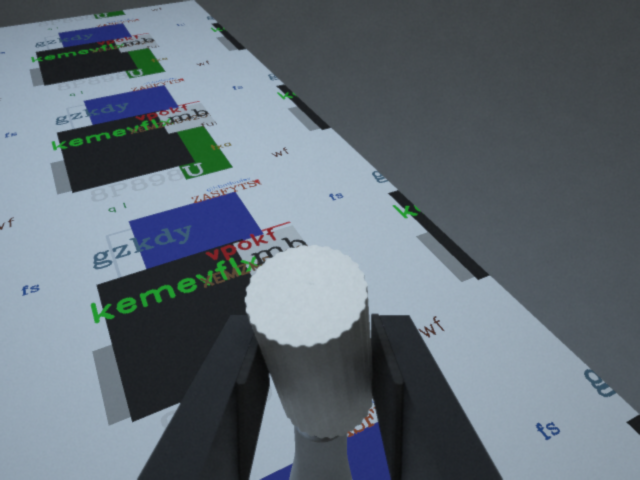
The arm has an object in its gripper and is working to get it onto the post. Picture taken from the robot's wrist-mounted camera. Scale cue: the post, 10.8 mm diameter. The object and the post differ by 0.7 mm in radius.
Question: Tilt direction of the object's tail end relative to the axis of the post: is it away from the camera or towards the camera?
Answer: towards
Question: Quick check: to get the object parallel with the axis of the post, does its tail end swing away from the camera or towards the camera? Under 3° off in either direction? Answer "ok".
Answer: away
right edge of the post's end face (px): [348, 416]
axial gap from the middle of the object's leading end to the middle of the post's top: 9.9 mm
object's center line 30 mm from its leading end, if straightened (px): [329, 273]
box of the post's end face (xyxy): [293, 391, 348, 441]
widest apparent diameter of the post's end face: 55 px
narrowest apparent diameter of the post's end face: 50 px
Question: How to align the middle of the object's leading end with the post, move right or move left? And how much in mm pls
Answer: left, 1.2 mm
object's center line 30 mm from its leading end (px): [306, 297]
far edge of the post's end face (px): [321, 391]
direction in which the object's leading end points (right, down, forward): [0.11, 0.65, 0.75]
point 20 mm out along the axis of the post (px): [321, 352]
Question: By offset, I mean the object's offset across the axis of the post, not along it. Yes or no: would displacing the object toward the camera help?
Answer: No
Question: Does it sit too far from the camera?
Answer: No.
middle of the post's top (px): [320, 415]
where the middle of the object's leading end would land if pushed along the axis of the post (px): [326, 421]
